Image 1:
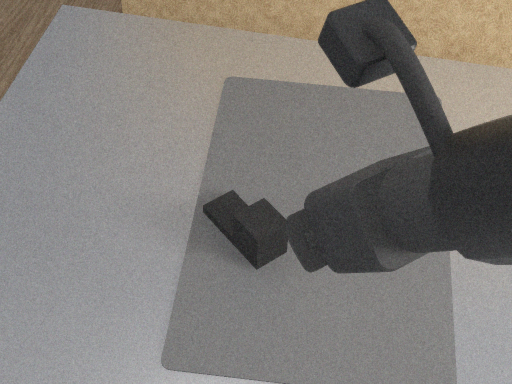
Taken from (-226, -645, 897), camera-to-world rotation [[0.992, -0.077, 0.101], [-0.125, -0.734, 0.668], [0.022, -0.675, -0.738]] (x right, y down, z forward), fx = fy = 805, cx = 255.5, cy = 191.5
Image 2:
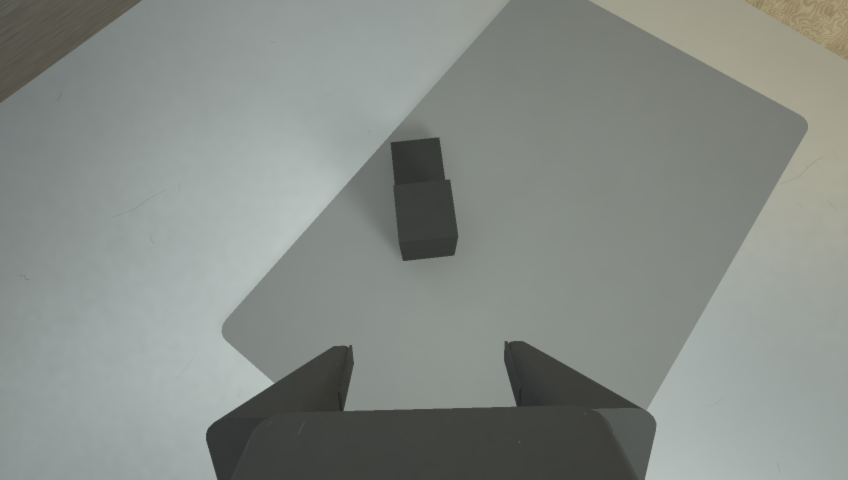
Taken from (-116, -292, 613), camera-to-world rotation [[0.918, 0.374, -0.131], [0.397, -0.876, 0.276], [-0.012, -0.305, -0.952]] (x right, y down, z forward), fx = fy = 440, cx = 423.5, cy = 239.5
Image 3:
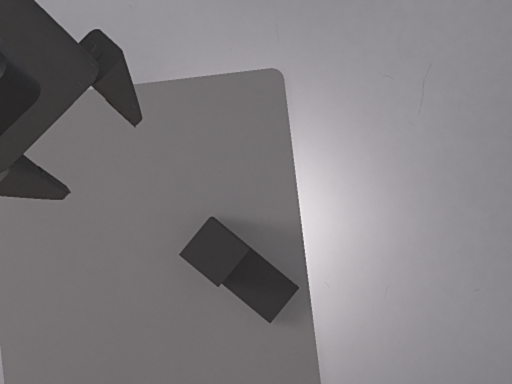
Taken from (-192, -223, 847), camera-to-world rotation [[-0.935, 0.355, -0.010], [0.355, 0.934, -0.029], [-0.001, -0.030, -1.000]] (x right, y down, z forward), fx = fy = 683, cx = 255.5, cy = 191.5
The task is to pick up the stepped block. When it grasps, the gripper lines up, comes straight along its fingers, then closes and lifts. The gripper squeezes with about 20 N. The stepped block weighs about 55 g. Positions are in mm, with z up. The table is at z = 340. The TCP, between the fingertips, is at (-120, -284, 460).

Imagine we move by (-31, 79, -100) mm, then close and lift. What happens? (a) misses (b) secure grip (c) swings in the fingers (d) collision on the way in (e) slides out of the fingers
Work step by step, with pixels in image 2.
Open fingertips: (391, 220) and (474, 218)
Their height above the table: 20 mm
Way in: clear.
The fingers overlap it by 28 mm from their tips.
Width at the pads: 35 mm
Once gripped, the pads press on it about 5° from head-on.
Weight: about 55 g
Center of mass: (423, 209)
The pads can hold that.
Answer: b

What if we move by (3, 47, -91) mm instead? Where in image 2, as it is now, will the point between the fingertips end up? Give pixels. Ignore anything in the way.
(467, 285)

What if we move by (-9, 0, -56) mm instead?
(410, 351)

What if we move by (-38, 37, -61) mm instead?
(389, 258)

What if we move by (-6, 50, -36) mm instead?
(459, 247)
